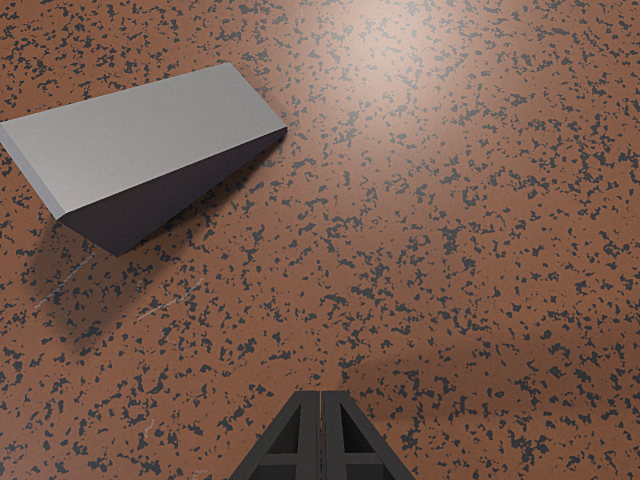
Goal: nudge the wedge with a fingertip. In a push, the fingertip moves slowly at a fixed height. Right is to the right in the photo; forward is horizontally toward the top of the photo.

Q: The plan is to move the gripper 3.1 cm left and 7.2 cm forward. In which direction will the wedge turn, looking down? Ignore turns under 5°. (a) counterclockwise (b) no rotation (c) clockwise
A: a
